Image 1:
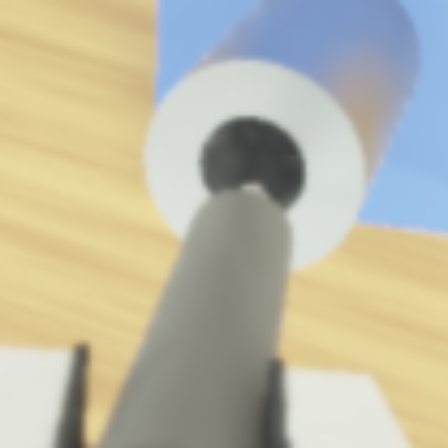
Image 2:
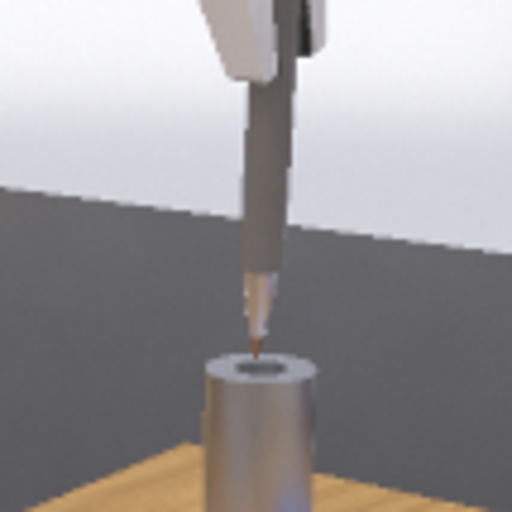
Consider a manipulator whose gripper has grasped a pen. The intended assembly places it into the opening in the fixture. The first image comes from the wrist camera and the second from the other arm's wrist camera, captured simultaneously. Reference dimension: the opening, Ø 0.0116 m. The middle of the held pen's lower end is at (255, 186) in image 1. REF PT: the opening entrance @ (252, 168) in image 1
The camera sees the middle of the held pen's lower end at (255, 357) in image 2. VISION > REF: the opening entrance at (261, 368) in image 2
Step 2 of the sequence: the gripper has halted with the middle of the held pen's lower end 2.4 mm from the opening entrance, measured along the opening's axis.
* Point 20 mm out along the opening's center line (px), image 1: (200, 243)
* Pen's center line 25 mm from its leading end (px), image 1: (237, 251)
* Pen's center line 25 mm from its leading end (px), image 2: (262, 248)
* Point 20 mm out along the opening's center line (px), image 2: (263, 275)
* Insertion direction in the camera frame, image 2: [-0.01, 0.98, 0.18]
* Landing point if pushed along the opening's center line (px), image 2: (255, 368)
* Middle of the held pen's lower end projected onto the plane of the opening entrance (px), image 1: (261, 177)
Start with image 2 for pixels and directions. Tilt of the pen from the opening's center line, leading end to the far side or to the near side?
Far side
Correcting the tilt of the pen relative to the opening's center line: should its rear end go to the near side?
No
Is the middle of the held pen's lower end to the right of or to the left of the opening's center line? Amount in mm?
1 mm left
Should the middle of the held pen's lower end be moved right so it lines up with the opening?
Yes
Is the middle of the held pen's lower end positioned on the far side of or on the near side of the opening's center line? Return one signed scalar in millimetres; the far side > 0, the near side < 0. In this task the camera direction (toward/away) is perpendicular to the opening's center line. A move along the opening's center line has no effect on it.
0
